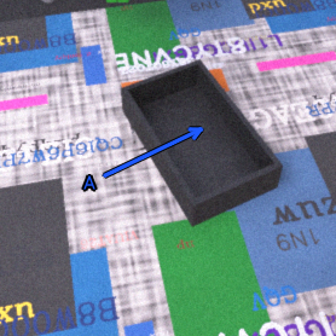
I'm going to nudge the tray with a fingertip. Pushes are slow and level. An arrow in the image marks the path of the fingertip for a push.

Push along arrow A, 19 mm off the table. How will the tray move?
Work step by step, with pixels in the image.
The push goes from (104, 175) to (200, 129).
In the image, it goes mostly right.
The center of mass is at (196, 139). Projected to the push's height, it's at (196, 131).
The push's line passes through the center of mass.
Pushing right, through the center of mass, slides it with almost no turn.
Answer: It slides along with almost no turn.
